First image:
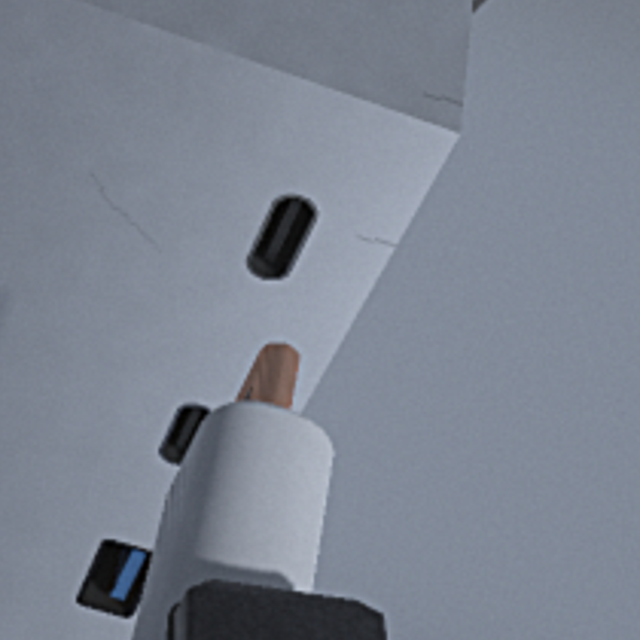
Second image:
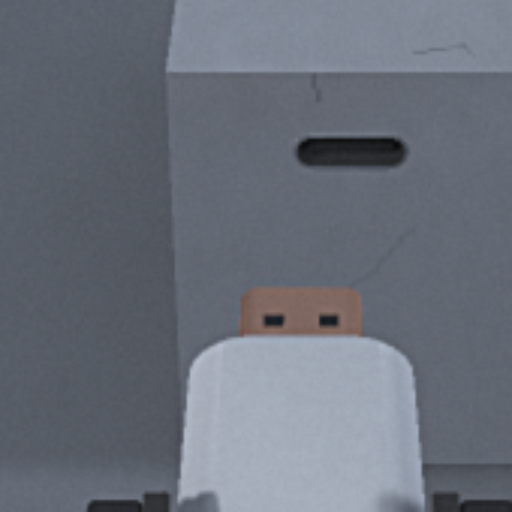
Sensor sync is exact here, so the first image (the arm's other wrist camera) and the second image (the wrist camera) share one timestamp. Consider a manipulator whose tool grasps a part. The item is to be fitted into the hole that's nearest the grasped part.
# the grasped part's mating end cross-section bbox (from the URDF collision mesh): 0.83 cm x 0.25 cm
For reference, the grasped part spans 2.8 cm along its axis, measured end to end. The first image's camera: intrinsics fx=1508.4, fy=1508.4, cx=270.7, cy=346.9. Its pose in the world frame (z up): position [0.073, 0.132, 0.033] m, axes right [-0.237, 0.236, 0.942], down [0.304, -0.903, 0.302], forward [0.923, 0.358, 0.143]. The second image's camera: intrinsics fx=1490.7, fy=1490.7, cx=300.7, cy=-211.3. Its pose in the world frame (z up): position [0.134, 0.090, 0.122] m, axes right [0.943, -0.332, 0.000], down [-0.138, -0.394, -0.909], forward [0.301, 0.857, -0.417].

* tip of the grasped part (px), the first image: [266, 380]
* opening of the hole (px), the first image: [281, 238]
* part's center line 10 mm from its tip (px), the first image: [239, 512]
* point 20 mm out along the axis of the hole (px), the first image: [236, 465]
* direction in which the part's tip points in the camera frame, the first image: [0.15, -0.75, 0.65]
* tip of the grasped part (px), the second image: [301, 298]
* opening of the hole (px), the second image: [350, 151]
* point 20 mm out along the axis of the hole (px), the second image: [359, 343]
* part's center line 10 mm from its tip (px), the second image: [301, 415]
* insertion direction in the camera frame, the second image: [0.00, -0.42, 0.91]
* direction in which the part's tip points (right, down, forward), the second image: [0.00, -0.42, 0.91]
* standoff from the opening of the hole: 16.0 mm
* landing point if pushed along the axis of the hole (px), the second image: [301, 151]
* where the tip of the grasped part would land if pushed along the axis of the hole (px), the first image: [299, 202]
